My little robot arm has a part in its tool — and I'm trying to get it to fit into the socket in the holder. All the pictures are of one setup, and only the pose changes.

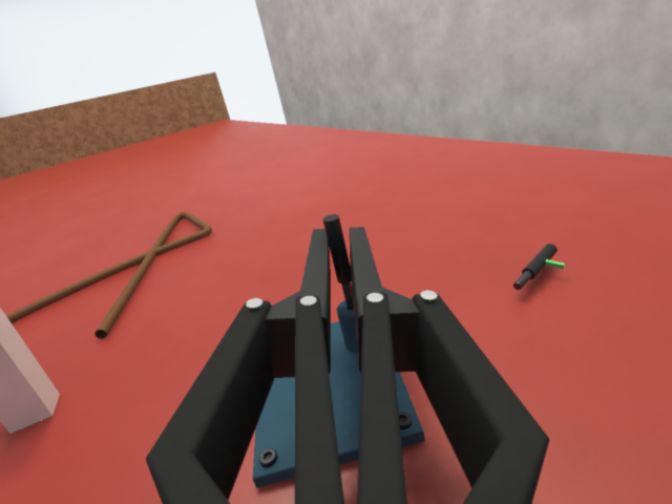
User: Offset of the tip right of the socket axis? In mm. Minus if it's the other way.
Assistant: 0
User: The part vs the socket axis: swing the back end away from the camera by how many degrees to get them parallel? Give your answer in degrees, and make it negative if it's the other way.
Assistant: 0
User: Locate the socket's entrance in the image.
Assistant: [351, 306]
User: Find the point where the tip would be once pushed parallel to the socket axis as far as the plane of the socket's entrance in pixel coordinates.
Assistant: [351, 306]

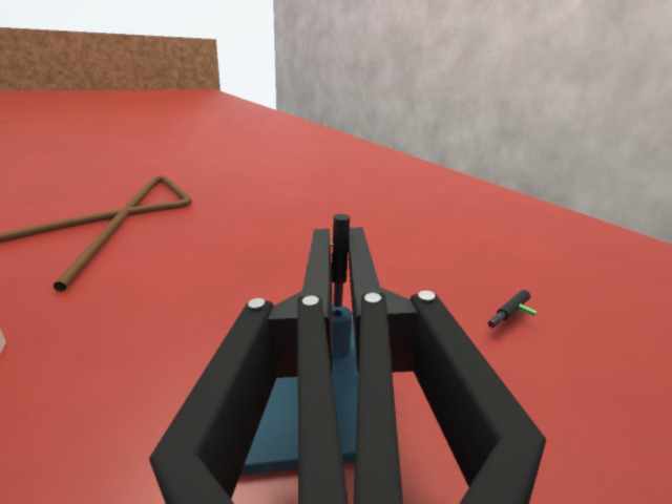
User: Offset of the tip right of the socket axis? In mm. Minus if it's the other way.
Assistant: 0
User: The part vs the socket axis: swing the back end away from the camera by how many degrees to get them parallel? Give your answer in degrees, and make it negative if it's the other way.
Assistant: 0
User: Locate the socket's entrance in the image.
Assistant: [337, 313]
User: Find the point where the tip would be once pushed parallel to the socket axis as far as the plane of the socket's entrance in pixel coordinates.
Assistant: [337, 313]

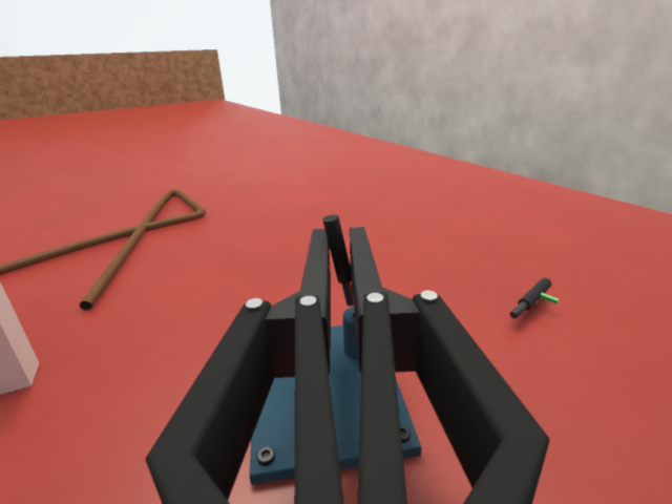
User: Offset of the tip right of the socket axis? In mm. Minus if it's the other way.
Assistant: -3
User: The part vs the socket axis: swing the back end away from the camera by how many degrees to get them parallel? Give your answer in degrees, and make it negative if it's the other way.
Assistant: 0
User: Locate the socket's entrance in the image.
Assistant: [357, 314]
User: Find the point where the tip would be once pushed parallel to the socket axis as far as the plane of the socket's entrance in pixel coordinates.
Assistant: [351, 314]

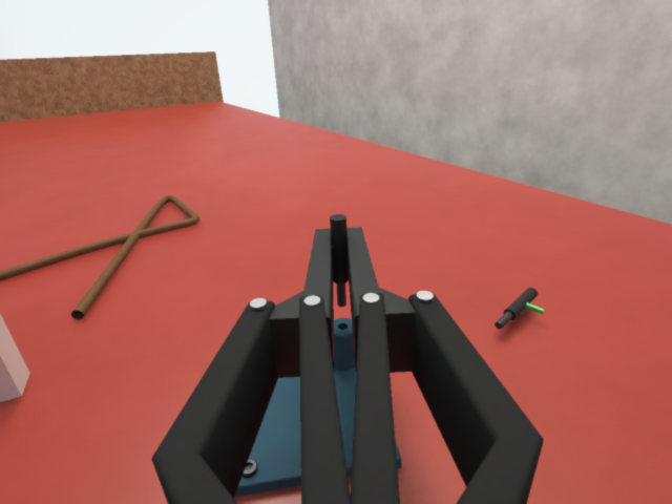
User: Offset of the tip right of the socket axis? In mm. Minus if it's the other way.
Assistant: 0
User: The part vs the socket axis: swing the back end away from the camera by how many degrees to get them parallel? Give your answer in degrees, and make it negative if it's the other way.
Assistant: 0
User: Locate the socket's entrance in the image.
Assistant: [342, 326]
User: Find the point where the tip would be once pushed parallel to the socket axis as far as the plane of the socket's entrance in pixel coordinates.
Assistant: [342, 326]

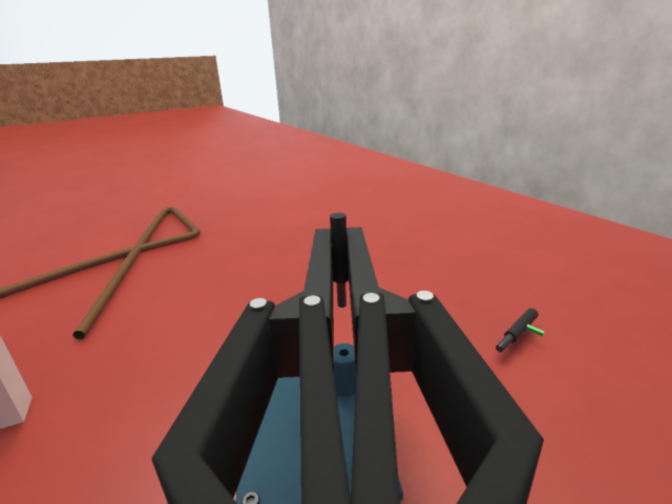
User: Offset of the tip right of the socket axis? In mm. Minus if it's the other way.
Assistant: 0
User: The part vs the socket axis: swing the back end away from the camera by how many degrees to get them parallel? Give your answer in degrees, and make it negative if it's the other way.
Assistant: -3
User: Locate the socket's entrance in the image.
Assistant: [344, 352]
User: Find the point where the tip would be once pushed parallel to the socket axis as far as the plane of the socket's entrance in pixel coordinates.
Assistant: [343, 347]

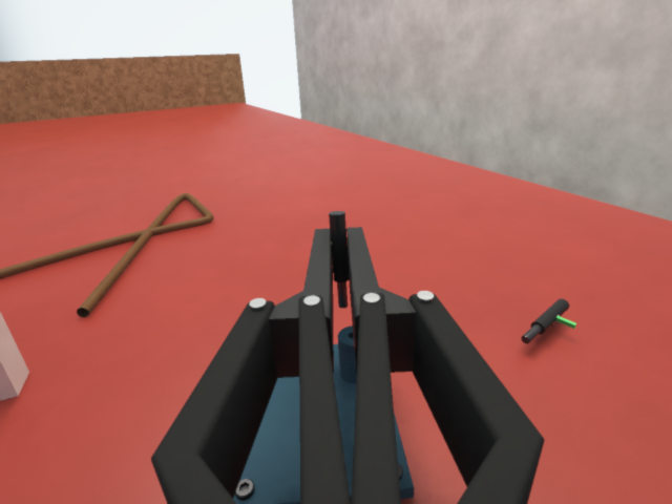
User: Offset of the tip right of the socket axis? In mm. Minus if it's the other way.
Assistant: -4
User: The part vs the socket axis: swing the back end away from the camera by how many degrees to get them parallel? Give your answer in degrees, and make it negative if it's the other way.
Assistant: -7
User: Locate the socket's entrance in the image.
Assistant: [353, 335]
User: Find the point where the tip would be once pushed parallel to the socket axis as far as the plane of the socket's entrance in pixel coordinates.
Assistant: [343, 321]

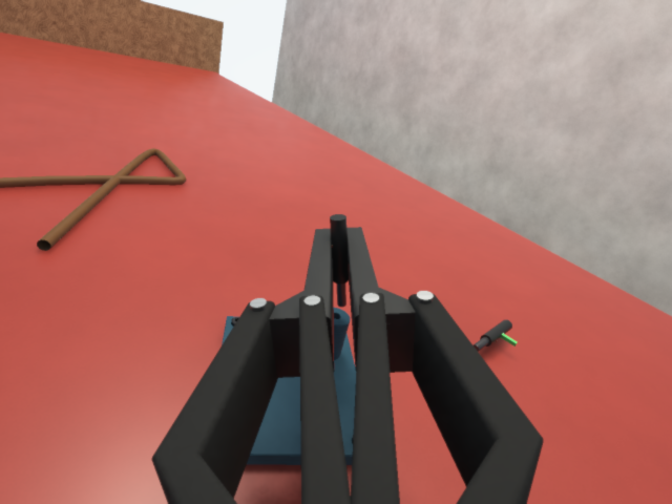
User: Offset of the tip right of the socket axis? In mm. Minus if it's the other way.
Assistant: 1
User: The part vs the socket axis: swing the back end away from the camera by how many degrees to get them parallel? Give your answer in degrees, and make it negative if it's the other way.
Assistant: 3
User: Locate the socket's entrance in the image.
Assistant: [335, 315]
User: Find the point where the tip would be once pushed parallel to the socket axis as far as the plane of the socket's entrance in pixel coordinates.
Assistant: [338, 316]

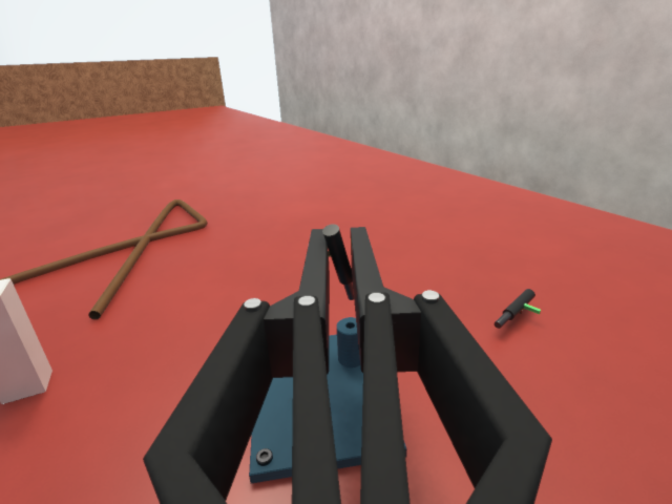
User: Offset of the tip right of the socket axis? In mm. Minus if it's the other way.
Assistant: 1
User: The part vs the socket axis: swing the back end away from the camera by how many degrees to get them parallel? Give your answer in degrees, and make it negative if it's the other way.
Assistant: 17
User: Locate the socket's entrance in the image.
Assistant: [350, 325]
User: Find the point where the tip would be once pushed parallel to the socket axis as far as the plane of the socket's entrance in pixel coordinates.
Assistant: [352, 327]
